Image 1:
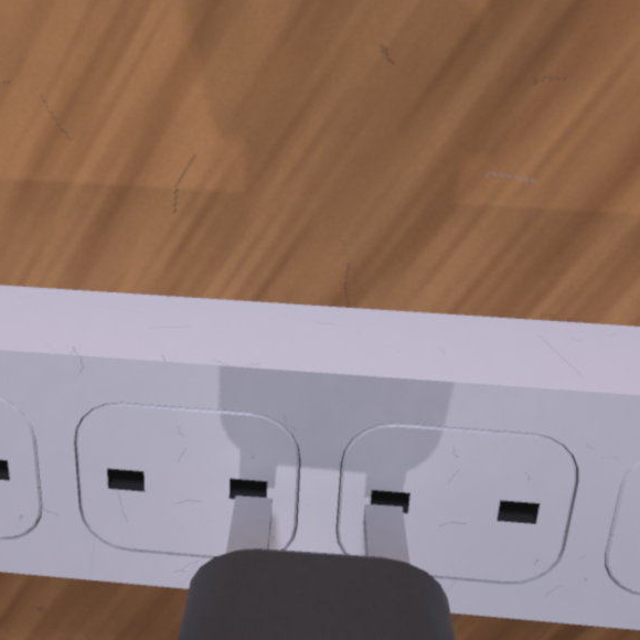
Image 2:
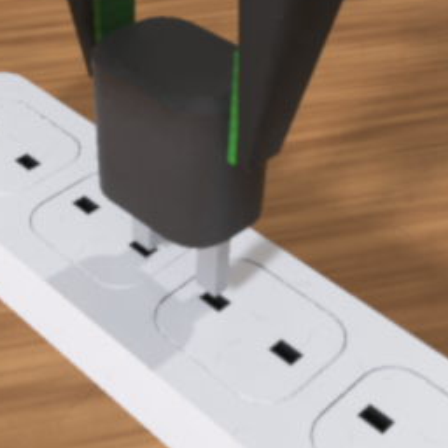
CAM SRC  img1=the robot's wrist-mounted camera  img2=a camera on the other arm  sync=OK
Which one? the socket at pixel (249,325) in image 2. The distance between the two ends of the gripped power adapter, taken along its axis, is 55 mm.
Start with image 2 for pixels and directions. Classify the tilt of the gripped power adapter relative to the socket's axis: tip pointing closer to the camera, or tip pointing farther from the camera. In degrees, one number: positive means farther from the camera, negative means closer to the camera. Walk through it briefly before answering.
Tip at (178, 264)
50 mm back along its center line: (182, 76)
If it were straight, that would be at (173, 84)
The difference has a component of 9.3 px farther from the camera
At about 2.88 px/mm, that's 9.3 / 2.88 = 3.2 mm
Its rear end leans asin(3.2 / 50) = 4° that way, so its tip points closer to the camera
Final answer: -4

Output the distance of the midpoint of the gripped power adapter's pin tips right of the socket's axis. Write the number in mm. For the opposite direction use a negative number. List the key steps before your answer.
Tip at (178, 264), socket at (249, 325)
Gap along the axis ≈ 2.8 mm
Pushed straight in, it lands at (178, 272)
Its miss has a component of 71.8 px left
Scale that way ≈ 4.28 px/mm
Offset = 71.8 / 4.28 = 16.8 mm
Final answer: -16.8

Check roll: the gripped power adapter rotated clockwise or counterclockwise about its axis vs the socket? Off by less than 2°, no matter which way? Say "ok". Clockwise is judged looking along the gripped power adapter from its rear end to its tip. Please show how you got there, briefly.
Across its tip, its midline runs from (172, 268) to (184, 260)
Matched to the socket, that would run from (172, 268) to (184, 260)
So it's rolled about 0°
Final answer: ok

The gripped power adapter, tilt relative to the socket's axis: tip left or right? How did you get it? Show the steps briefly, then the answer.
Tip at (178, 264)
50 mm back along its center line: (182, 76)
If it were straight, that would be at (173, 84)
The difference has a component of 7.8 px right
At about 5.06 px/mm, that's 7.8 / 5.06 = 1.5 mm
Its rear end leans asin(1.5 / 50) = 2° that way, so its tip points left
Final answer: left

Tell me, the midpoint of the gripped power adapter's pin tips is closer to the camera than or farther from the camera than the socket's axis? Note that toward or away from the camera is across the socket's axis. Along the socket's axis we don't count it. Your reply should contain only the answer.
farther

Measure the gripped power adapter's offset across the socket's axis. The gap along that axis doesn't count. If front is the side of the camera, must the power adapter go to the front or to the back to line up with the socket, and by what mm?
To the front, 16.4 mm.
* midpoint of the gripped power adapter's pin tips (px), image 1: (318, 507)
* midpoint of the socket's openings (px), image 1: (186, 485)
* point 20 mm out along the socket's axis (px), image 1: (157, 577)
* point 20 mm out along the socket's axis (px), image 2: (253, 263)
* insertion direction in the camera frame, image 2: [0.00, 0.68, 0.73]
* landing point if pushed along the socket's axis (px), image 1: (318, 496)

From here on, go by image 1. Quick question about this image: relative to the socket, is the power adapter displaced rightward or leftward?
It's displaced rightward.
